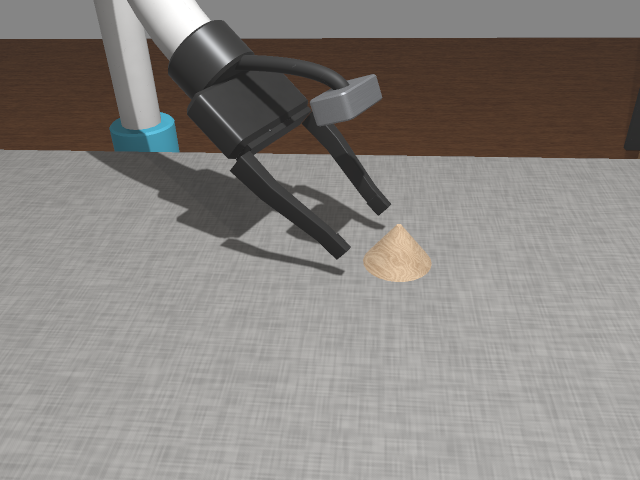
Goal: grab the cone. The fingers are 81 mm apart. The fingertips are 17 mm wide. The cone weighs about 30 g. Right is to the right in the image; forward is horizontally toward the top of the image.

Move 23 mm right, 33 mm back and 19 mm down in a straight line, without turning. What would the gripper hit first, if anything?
The cone
